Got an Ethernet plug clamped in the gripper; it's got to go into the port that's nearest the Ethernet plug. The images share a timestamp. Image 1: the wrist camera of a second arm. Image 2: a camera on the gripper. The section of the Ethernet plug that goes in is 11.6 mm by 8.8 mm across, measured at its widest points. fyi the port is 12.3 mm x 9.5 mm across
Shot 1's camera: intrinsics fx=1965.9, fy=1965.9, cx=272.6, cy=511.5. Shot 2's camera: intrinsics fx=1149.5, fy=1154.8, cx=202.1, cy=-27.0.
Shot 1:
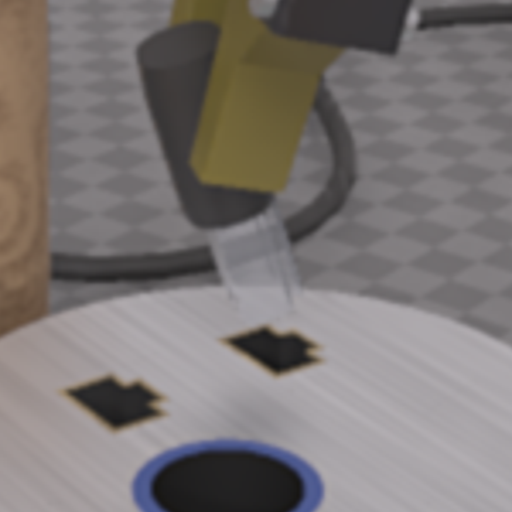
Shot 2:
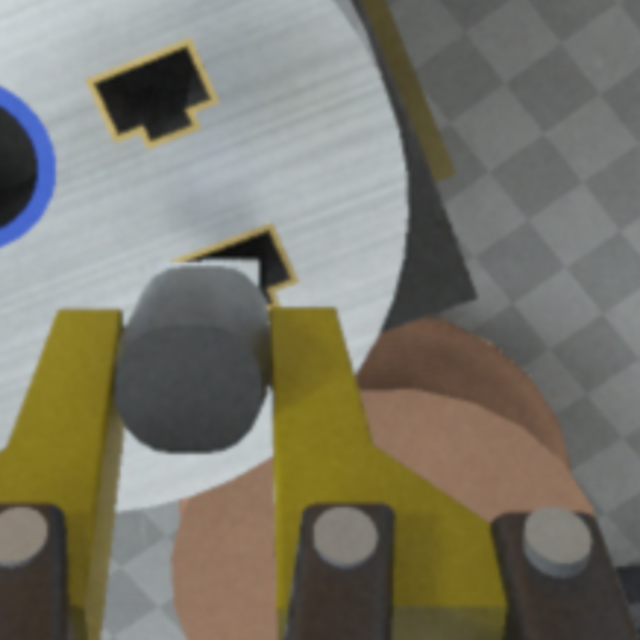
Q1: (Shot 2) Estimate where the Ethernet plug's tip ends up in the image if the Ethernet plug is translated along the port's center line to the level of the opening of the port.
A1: (211, 253)

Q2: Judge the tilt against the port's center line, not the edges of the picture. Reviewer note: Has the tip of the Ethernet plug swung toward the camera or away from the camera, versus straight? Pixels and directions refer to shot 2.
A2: The tip has swung 17° away from the camera.

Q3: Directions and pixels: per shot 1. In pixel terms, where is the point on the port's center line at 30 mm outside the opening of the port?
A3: (276, 140)

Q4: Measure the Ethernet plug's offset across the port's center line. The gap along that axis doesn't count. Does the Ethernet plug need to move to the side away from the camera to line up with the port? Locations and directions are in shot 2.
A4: Yes

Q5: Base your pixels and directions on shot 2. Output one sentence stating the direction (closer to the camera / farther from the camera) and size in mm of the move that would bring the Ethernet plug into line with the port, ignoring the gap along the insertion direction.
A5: Move it 2 mm farther from the camera.

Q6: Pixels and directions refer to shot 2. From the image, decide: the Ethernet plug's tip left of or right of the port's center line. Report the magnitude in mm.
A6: 3 mm left

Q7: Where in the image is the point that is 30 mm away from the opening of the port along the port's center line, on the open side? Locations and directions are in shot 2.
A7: (230, 421)

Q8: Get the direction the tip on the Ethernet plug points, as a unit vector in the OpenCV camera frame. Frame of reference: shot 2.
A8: [0.05, 0.05, 1.00]

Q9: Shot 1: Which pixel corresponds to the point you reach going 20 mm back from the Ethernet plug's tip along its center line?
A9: (218, 169)

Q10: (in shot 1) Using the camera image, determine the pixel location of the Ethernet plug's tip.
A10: (260, 302)

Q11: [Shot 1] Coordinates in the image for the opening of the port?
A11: (271, 350)

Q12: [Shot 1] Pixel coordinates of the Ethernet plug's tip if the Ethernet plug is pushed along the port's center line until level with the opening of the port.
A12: (259, 362)

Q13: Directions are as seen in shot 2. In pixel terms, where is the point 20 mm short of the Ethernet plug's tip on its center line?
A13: (199, 335)

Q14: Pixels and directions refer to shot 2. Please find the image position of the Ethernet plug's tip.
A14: (208, 290)

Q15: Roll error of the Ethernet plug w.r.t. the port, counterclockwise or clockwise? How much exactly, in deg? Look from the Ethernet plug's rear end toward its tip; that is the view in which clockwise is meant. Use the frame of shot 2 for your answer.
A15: 21° clockwise

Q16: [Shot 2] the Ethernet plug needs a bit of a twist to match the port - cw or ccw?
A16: ccw

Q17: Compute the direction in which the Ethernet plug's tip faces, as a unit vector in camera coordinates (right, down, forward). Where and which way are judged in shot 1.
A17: [0.26, 0.77, 0.58]

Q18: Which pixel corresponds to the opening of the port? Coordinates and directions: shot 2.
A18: (234, 271)

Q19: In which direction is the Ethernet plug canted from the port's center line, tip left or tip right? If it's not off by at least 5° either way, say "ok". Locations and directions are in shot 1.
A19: Right

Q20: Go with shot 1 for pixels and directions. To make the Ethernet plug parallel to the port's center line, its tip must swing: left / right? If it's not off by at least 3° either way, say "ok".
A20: Left
